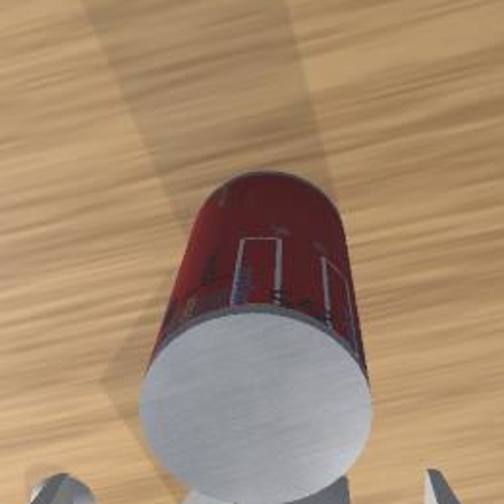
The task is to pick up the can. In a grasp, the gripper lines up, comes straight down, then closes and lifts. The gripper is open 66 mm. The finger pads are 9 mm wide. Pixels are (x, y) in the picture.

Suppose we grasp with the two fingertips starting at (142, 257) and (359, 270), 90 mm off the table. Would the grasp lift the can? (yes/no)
no
